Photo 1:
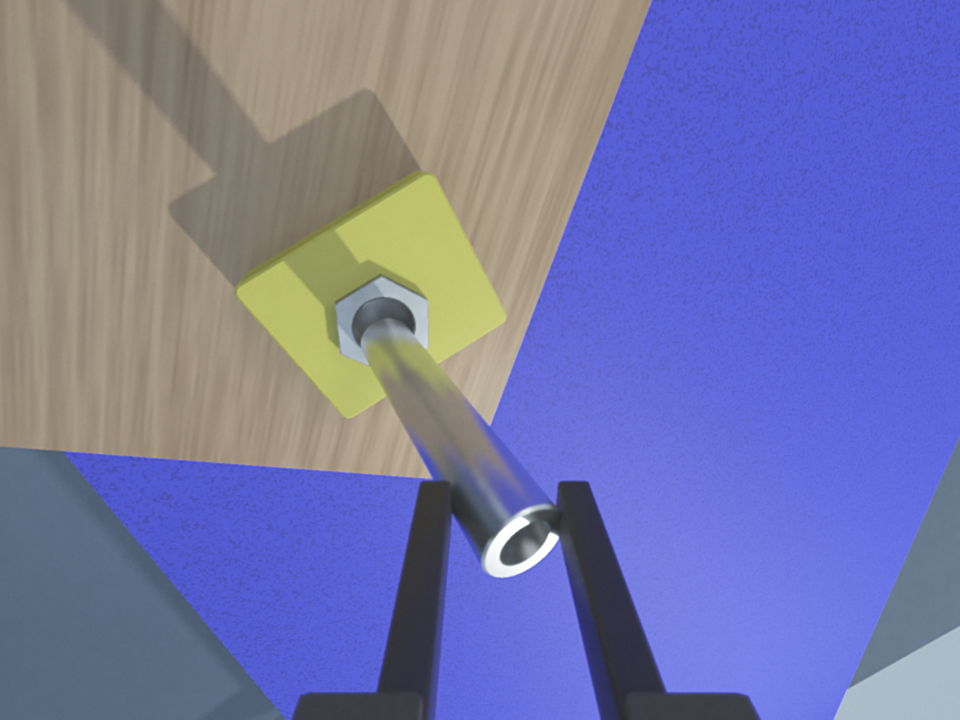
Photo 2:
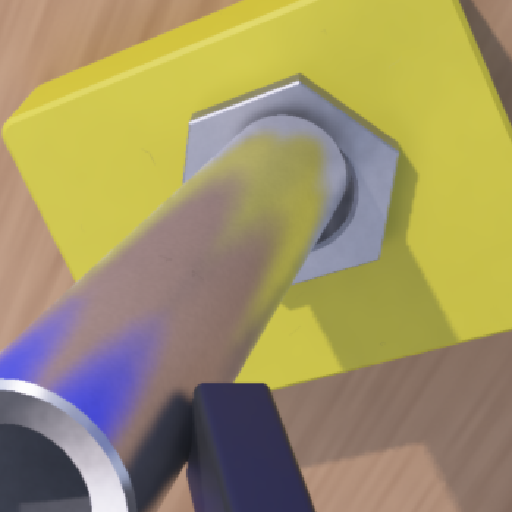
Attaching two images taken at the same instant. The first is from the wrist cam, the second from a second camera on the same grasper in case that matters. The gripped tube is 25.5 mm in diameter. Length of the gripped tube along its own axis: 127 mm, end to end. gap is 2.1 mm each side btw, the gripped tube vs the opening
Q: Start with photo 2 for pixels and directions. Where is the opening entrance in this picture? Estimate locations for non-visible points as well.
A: [283, 191]
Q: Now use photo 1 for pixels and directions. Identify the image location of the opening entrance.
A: [384, 327]
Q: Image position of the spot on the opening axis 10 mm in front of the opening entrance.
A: [386, 334]
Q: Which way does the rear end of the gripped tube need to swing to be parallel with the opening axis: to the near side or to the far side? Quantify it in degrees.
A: 7° to the near side
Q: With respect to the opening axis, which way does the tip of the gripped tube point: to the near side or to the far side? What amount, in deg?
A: 7° to the near side
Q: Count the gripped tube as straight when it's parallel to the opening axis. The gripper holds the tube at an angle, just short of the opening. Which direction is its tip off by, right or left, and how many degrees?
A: Left, 9 degrees
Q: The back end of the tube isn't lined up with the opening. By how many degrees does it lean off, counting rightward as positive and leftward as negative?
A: +9°
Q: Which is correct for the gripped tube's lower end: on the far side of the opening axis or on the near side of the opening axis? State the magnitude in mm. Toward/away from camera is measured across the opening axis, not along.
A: 6 mm to the far side
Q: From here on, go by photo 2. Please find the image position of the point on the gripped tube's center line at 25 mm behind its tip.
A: [256, 207]
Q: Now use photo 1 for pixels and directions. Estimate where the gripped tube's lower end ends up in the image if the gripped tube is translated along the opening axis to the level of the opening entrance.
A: [385, 339]
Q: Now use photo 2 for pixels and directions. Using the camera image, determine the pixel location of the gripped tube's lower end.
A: [285, 172]
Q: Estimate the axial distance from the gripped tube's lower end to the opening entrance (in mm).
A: 5
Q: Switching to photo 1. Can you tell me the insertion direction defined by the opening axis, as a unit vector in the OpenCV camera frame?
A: [-0.30, -0.40, 0.87]
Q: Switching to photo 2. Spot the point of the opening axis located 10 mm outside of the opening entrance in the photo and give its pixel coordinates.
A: [281, 209]
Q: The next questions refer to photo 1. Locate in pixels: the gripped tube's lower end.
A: [386, 342]
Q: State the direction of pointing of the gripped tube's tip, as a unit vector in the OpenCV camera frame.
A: [-0.46, -0.45, 0.77]
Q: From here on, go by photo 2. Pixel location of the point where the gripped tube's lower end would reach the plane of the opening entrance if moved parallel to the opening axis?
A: [286, 164]
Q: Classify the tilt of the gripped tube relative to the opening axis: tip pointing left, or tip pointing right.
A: Right
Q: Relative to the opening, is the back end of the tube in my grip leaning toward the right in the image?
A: No
